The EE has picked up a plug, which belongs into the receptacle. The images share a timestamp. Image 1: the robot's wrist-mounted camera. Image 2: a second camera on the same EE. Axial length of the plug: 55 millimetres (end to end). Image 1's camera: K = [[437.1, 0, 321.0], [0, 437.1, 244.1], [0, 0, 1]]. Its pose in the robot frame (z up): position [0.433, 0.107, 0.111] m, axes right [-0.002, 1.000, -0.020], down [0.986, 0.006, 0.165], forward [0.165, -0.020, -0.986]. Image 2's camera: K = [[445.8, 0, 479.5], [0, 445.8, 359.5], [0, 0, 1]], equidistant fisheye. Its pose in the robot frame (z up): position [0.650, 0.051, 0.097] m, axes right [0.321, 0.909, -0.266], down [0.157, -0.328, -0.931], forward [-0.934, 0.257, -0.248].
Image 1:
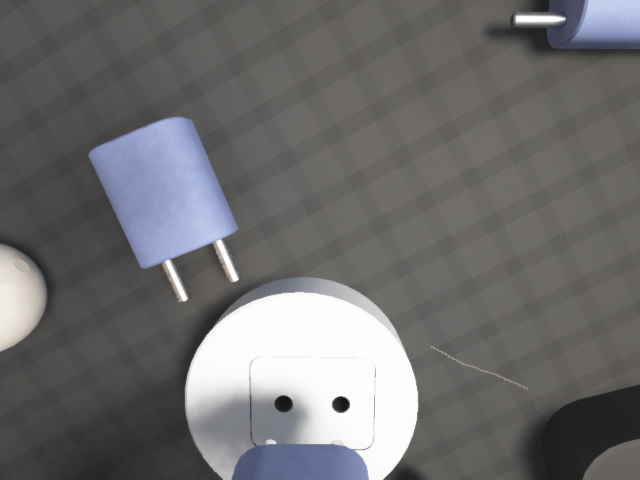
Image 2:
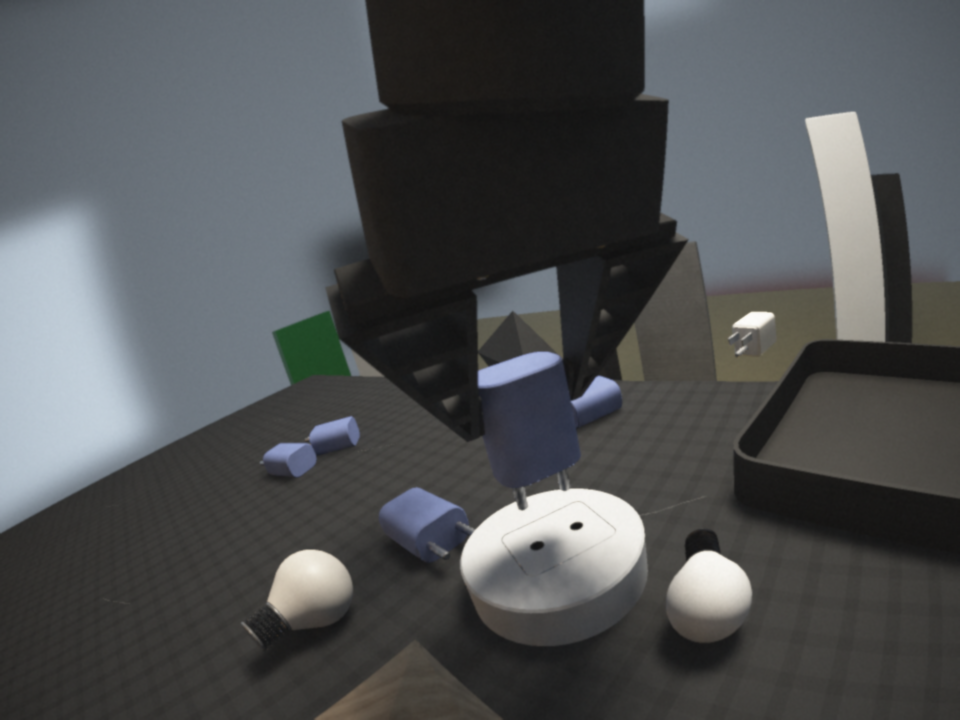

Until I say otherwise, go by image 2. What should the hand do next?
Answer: Shift the plug 1.1 mm to the right and 1.2 mm further from the camera. Then guide it straight in.
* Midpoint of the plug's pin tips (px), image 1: (304, 445)
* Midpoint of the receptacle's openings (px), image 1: (312, 404)
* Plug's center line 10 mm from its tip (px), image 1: (302, 469)
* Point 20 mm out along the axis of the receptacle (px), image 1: (309, 440)
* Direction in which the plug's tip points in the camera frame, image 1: [0.00, -0.16, 0.99]
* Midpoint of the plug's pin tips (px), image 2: (544, 498)
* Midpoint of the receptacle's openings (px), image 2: (557, 535)
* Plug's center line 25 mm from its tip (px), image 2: (532, 443)
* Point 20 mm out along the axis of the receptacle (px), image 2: (547, 498)
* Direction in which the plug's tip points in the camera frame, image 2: [0.25, 0.94, 0.24]
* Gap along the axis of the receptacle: 21.0 mm
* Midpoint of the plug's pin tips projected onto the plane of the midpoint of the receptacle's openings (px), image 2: (554, 538)
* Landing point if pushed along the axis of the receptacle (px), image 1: (307, 406)
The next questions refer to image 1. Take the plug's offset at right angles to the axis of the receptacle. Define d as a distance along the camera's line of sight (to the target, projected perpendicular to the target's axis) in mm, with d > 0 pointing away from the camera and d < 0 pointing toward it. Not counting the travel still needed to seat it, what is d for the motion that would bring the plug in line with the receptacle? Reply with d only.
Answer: -0.9
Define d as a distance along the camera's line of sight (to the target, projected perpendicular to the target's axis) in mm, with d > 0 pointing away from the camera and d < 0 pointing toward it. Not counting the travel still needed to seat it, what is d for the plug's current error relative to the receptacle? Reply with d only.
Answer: 0.9
